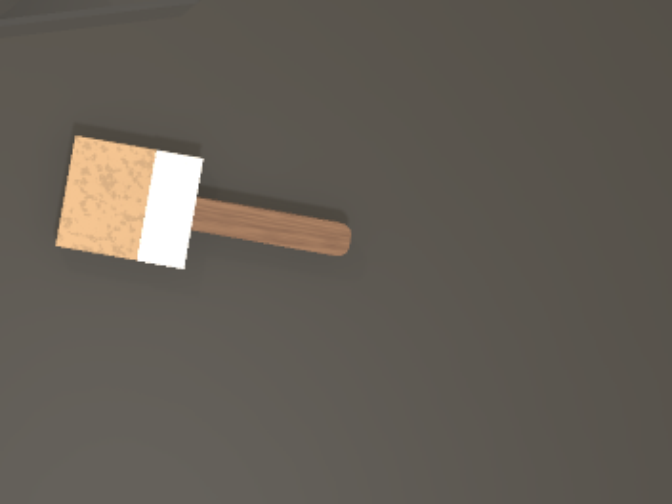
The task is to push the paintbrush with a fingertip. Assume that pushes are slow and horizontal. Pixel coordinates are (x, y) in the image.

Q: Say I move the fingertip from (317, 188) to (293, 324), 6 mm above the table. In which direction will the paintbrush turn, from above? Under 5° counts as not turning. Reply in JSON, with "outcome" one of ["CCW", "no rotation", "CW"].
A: {"outcome": "CW"}
